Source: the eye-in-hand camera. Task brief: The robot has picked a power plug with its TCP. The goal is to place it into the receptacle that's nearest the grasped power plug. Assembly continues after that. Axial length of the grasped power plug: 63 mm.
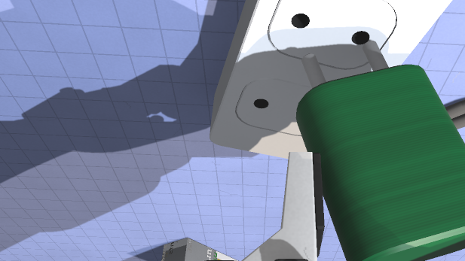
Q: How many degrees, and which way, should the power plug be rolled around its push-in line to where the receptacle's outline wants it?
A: 19° clockwise.
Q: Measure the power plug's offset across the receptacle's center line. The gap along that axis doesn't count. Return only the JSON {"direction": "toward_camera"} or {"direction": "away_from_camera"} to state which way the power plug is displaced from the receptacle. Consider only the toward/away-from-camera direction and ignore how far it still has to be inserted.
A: {"direction": "away_from_camera"}
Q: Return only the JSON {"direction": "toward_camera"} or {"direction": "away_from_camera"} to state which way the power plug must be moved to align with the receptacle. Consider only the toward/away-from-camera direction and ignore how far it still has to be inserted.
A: {"direction": "toward_camera"}
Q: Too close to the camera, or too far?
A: Too far.
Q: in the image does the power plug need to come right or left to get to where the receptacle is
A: left
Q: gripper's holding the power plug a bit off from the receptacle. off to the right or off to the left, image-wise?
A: to the right
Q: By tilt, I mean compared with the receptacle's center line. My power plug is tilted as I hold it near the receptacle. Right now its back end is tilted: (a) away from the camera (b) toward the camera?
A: a
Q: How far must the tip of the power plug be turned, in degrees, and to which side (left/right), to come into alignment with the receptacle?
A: 16 degrees, right
